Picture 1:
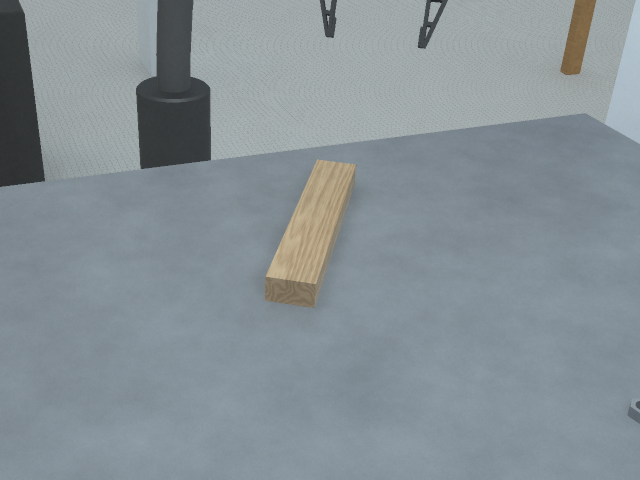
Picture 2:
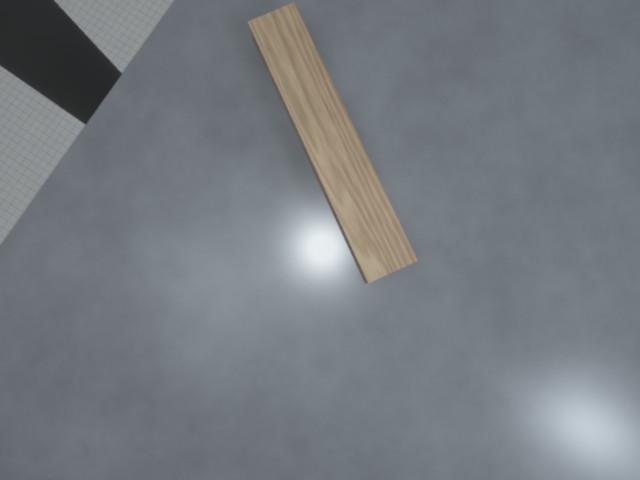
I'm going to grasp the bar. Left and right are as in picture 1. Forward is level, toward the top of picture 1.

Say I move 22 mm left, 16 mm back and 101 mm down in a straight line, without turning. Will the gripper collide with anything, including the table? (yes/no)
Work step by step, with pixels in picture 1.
Path of the gripper's tip: (375, 42) to (343, 152)
Height above the table: 164 mm to 63 mm
Nothing is in the way.
Answer: no
